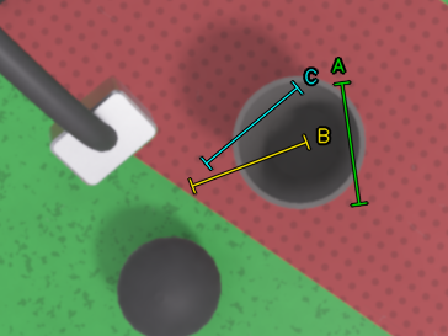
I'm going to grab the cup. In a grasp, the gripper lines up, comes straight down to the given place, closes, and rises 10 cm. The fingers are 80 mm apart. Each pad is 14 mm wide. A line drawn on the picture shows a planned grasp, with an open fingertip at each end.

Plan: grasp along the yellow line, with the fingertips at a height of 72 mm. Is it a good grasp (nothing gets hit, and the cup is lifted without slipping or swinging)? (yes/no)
yes
